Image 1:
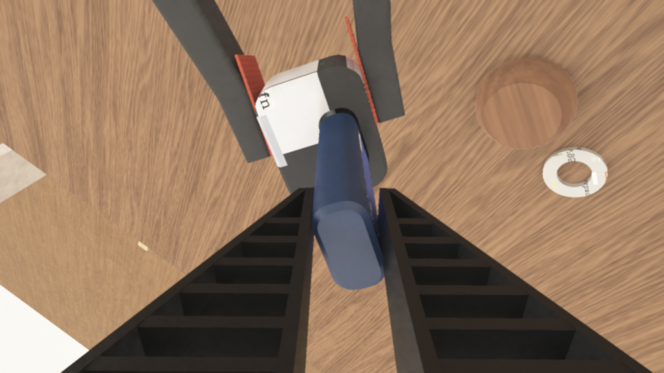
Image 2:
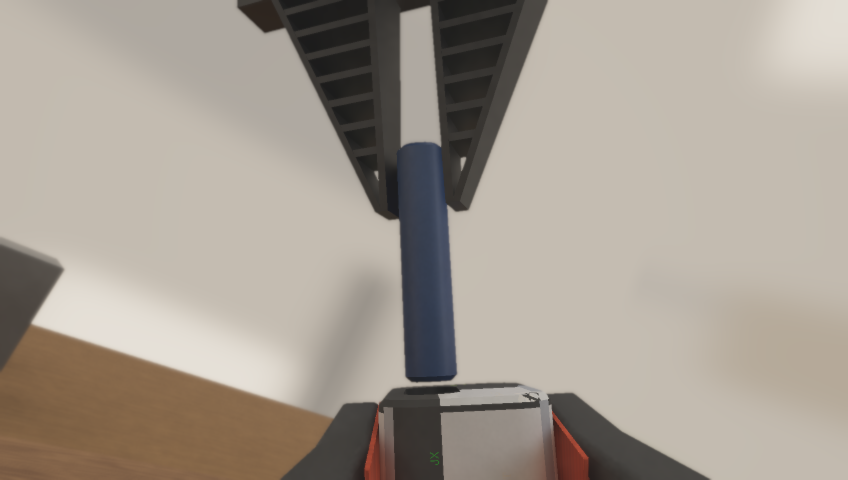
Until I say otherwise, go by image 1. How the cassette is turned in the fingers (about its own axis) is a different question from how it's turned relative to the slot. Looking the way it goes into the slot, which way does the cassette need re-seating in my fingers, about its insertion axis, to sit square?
Clockwise

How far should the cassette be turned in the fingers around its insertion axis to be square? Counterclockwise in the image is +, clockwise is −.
-18°
